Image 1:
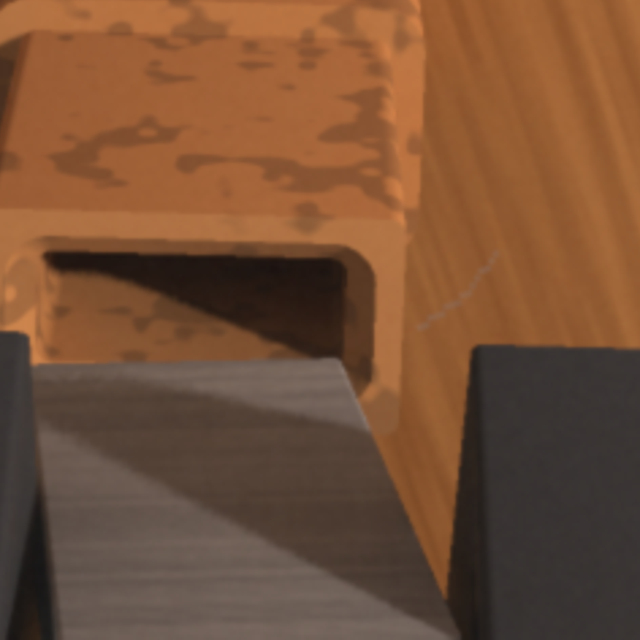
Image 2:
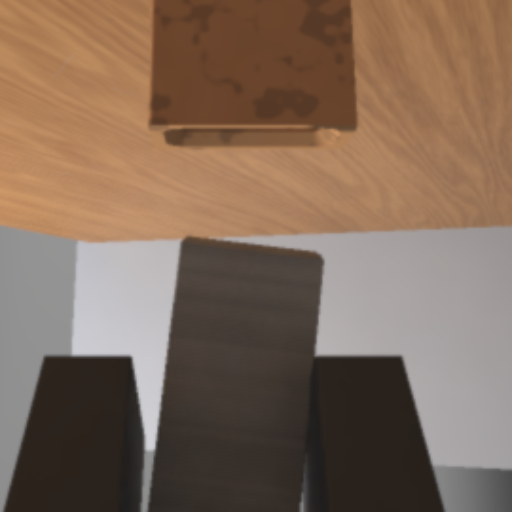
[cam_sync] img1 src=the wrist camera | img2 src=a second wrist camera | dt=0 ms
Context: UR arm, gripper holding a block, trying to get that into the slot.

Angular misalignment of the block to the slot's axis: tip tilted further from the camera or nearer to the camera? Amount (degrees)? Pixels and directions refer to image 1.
9° further

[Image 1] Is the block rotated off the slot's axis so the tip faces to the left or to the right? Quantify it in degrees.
6° left

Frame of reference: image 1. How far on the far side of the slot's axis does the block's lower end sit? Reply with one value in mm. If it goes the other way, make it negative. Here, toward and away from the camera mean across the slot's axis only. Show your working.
Image 1: tip at [182, 412], slot at [189, 323]
Image 2: tip at [252, 244], slot at [250, 138]
Let g be the gap along the axis, d the offset away from image 1's camera, and s the offset to the right in image 1
s ≈ 0.0 mm
In image 1 it looks 4.0 mm out along the axis: 0.44 g + 0.9 d = 4.0
In image 2 it looks 11.0 mm out along the axis: 0.98 g - 0.22 d - 0.02 s = 11.0
Solving: g = 11.0 mm, d = -0.9 mm
Answer: -0.9
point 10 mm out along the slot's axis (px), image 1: [182, 420]
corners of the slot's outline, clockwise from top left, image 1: [33, 262], [347, 271], [343, 383], [32, 374]
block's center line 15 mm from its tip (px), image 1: [213, 533]
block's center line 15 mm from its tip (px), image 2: [235, 396]
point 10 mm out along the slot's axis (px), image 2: [252, 233]
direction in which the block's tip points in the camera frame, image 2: [0.12, -0.98, 0.16]
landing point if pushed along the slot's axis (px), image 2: [250, 140]
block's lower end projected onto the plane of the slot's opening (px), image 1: [190, 304]

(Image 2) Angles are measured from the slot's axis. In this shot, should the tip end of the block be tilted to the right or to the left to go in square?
It should be tilted to the left.

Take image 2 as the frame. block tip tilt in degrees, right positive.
7
